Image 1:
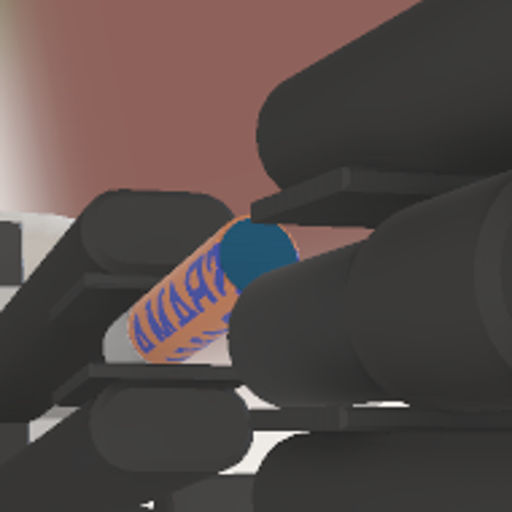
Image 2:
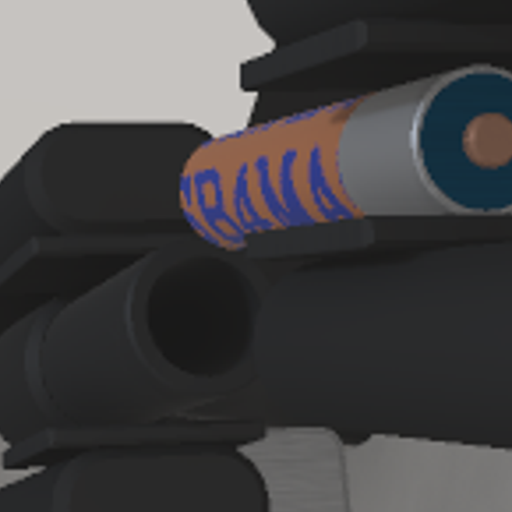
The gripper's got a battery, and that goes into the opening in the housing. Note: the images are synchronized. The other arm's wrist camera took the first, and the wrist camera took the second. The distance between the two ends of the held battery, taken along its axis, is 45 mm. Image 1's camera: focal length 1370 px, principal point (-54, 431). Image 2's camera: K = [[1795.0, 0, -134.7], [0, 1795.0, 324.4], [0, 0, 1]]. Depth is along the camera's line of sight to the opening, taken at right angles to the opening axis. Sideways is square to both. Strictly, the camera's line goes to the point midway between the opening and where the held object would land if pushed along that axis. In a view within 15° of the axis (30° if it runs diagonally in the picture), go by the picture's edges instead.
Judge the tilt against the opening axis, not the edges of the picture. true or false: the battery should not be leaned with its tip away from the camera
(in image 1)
true
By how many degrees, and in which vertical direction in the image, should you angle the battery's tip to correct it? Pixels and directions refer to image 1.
9.1° down
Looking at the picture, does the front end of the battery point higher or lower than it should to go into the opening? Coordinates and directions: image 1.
higher
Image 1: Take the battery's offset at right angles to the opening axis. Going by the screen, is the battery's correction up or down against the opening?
The correction is down on the screen.
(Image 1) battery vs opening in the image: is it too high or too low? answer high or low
high
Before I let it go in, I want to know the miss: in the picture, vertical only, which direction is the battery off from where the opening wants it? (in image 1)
Up
